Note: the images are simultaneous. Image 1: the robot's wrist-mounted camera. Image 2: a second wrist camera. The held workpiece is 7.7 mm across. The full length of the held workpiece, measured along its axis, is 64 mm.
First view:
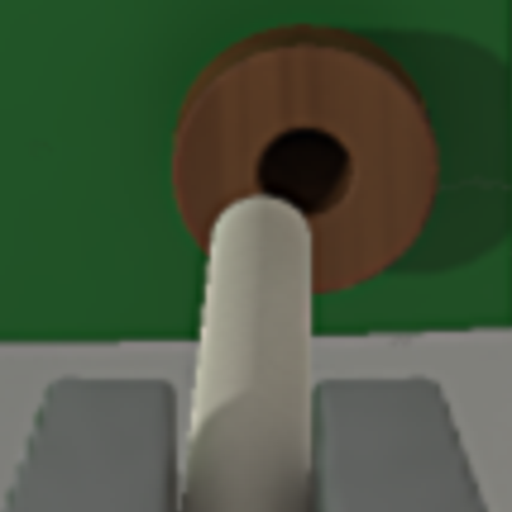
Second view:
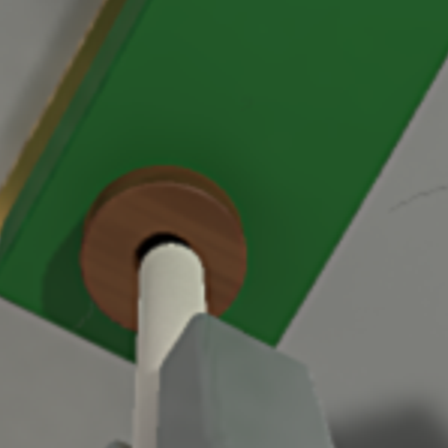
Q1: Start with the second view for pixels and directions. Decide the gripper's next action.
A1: Shift the held workpiece 0.9 mm to the left and 3.9 mm further from the camera. Then slide it straight in.
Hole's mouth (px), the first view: (305, 173)
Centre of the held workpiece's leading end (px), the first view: (261, 242)
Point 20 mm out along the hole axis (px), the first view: (312, 246)
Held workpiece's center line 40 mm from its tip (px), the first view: (250, 451)
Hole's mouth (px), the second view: (163, 261)
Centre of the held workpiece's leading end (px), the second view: (171, 273)
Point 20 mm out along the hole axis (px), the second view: (165, 317)
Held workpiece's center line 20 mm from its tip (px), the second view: (172, 329)
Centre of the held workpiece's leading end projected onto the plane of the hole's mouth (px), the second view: (169, 234)
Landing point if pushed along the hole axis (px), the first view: (260, 188)
